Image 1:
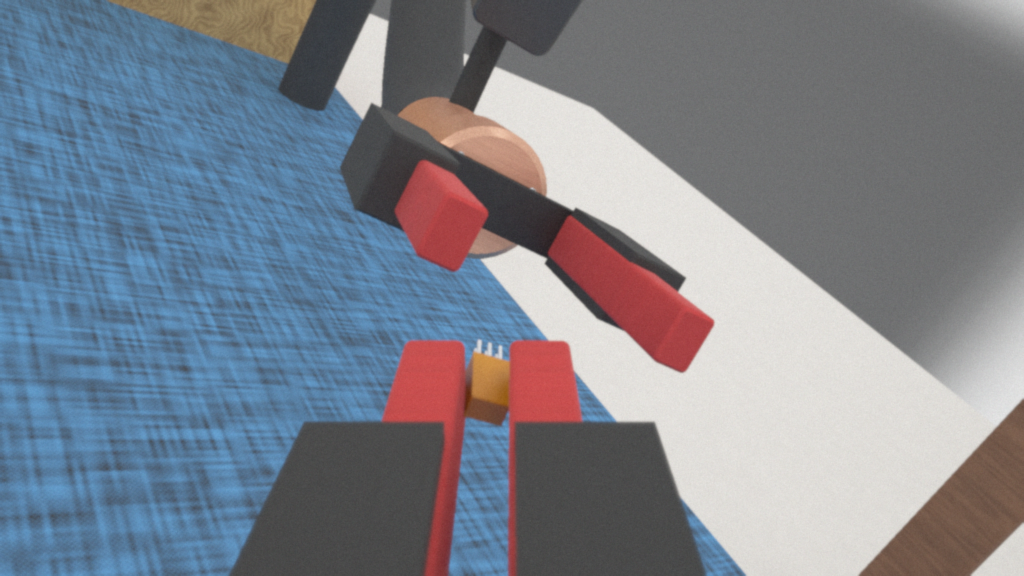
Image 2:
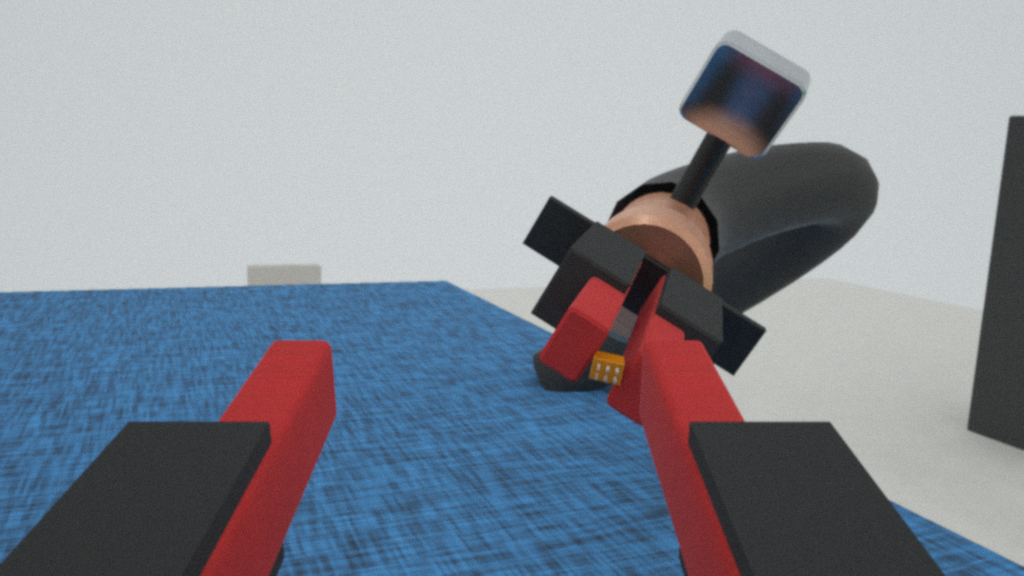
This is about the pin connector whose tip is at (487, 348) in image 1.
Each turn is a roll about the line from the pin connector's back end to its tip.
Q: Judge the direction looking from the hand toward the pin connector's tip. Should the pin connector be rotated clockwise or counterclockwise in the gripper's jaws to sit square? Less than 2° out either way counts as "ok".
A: Counterclockwise
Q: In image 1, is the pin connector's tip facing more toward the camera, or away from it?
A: Away
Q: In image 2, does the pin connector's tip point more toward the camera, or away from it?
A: Toward
